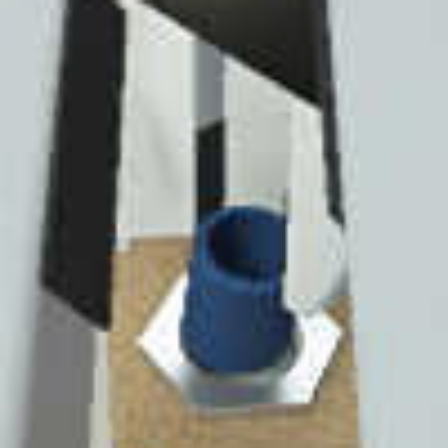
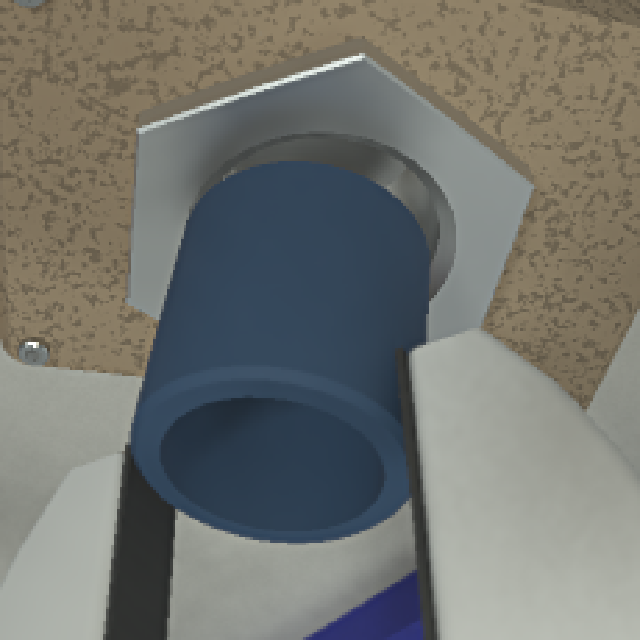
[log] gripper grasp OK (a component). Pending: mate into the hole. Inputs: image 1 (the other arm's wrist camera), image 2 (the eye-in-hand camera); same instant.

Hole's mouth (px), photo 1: x=241, y=335
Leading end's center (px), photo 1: x=235, y=327
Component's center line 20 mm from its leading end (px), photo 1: x=246, y=275
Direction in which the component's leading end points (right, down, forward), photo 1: [-0.12, 0.80, 0.59]
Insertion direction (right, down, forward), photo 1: [-0.03, 0.85, 0.53]
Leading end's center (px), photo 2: x=305, y=259
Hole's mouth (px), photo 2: x=320, y=246
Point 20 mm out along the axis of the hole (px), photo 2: x=321, y=360
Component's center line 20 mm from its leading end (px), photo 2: x=284, y=388
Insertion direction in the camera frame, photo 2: [0.02, -0.79, 0.61]
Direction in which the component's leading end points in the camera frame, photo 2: [0.13, -0.82, 0.55]
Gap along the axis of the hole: 5 mm
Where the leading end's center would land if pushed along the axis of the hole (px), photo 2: x=305, y=231
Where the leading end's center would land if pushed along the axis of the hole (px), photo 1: x=235, y=342
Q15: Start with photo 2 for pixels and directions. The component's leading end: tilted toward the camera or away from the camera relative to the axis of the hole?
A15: Toward
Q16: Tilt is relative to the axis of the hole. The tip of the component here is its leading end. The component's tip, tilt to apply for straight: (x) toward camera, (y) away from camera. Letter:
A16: y
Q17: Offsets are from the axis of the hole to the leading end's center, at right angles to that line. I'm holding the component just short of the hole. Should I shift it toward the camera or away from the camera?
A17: I should shift it away from the camera.
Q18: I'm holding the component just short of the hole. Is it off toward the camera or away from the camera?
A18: It's off toward the camera.
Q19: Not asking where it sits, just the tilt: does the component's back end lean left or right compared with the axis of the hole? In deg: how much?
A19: Left, 6°
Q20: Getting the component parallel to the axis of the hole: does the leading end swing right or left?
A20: Left
